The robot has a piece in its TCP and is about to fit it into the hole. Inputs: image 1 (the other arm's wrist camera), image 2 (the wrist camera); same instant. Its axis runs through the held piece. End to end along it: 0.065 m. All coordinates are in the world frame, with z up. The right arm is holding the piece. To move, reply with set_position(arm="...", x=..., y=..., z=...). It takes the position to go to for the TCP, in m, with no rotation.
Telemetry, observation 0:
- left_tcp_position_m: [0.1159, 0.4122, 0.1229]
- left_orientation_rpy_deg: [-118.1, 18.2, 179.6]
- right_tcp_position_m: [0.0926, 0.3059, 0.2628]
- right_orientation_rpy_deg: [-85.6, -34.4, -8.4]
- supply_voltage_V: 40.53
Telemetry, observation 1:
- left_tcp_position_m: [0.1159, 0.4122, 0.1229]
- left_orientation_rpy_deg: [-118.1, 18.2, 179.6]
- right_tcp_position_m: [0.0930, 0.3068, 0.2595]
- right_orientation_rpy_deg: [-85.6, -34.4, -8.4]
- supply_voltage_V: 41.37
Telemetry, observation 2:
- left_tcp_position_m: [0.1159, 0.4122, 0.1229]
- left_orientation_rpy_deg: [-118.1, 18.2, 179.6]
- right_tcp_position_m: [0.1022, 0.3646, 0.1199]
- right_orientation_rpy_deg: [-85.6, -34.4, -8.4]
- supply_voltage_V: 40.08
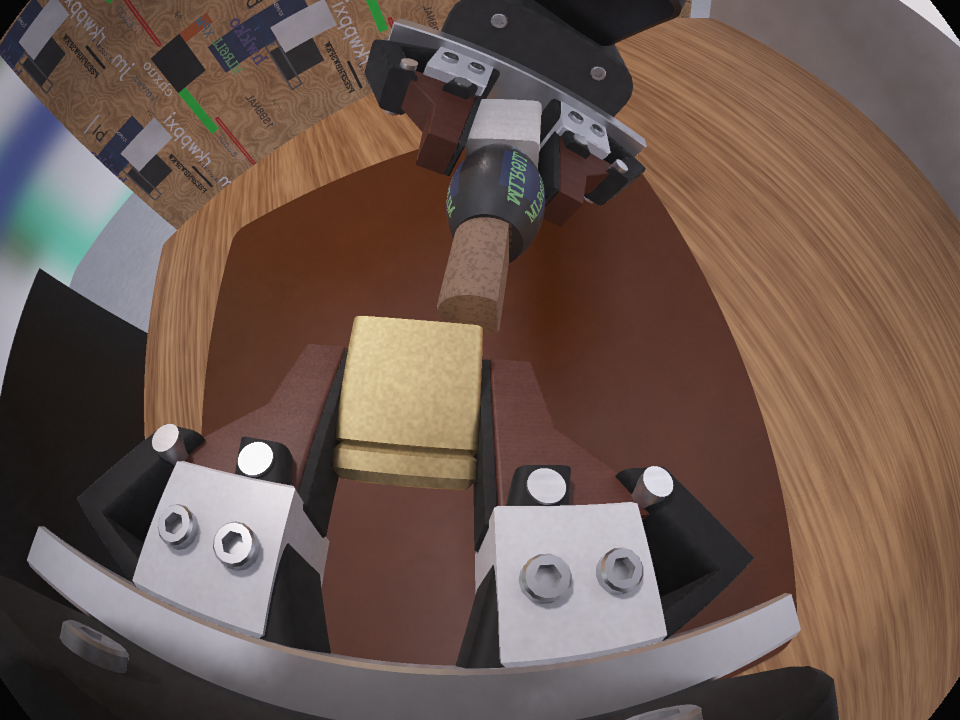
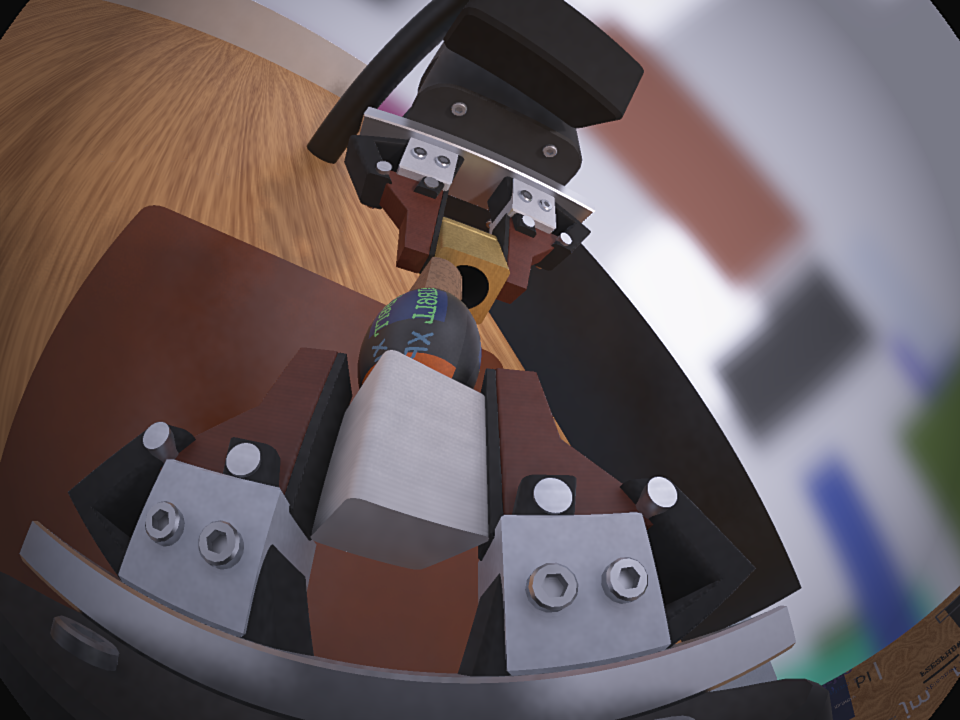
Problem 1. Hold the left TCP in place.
set_position(arm="left", x=0.1159, y=0.4122, z=0.1229)
